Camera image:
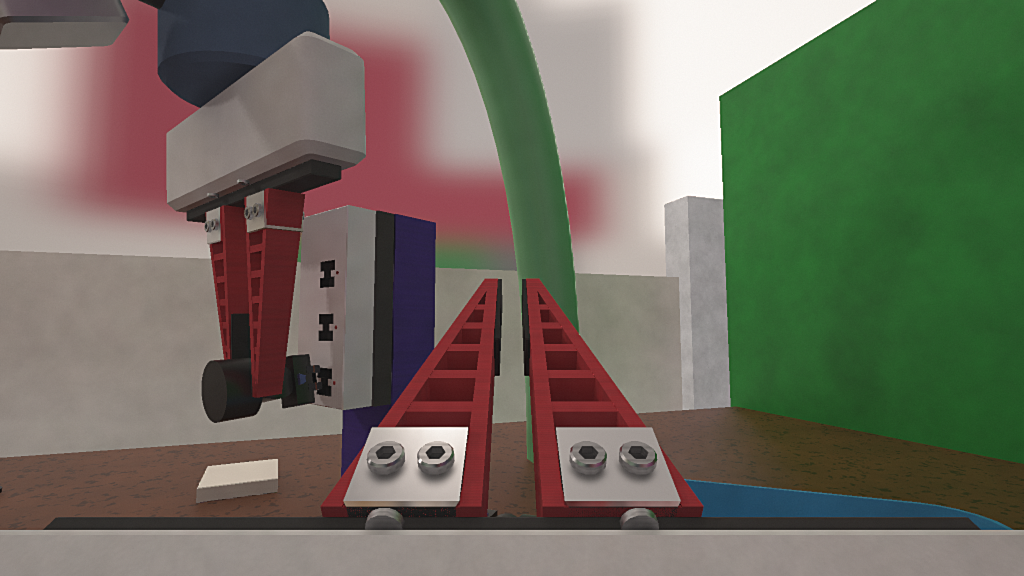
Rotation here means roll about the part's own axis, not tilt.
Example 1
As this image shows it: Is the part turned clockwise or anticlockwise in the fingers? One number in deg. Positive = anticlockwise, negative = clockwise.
12.0
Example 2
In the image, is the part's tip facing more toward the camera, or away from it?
Away
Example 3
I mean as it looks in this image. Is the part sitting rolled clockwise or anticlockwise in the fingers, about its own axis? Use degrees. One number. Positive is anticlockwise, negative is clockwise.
12.0
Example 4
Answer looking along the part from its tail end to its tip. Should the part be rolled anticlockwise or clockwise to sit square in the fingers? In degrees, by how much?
12.0° clockwise
